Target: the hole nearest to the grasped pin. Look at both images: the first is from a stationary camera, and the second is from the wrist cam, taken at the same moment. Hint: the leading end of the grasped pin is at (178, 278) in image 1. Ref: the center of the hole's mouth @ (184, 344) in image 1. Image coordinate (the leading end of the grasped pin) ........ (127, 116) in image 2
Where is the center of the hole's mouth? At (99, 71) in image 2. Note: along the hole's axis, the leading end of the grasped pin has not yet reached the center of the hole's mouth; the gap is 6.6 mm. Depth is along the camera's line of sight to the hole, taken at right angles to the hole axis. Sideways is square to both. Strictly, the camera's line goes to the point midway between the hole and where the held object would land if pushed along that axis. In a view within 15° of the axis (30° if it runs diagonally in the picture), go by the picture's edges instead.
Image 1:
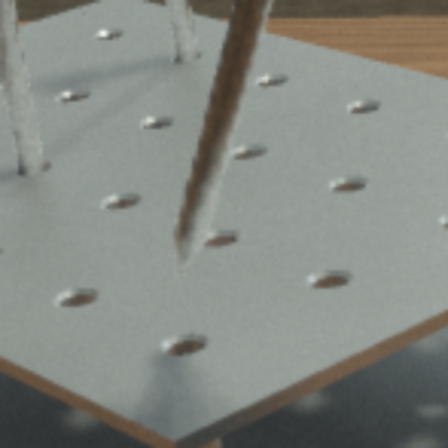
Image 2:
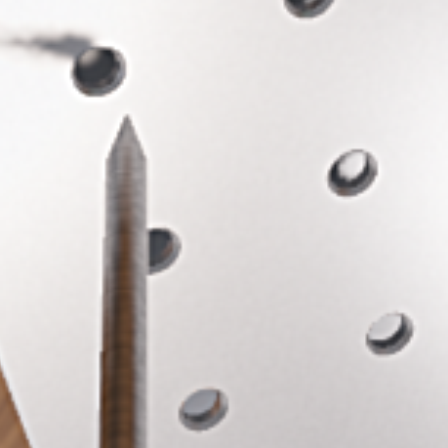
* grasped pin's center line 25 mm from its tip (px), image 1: (241, 44)
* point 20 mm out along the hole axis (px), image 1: (152, 148)
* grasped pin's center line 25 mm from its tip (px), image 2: (123, 390)
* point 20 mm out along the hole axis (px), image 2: (172, 200)
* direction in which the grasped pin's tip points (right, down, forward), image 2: [0.01, -0.66, 0.76]
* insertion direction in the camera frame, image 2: [-0.26, -0.40, 0.88]
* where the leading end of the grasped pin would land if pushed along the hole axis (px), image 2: (104, 77)
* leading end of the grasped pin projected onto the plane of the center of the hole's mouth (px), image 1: (188, 341)
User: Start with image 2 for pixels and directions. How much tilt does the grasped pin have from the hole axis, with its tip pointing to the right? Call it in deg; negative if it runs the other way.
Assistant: 21
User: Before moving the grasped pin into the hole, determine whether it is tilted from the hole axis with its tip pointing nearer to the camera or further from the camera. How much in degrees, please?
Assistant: nearer, 9 deg
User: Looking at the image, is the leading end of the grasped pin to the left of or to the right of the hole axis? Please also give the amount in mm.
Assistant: right, 0.2 mm
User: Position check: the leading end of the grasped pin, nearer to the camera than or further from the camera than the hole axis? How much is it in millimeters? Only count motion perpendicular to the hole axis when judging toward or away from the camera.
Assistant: further, 0.7 mm
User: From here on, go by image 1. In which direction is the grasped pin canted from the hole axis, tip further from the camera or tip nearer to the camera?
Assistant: further
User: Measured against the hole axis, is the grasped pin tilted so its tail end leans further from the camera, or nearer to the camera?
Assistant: nearer
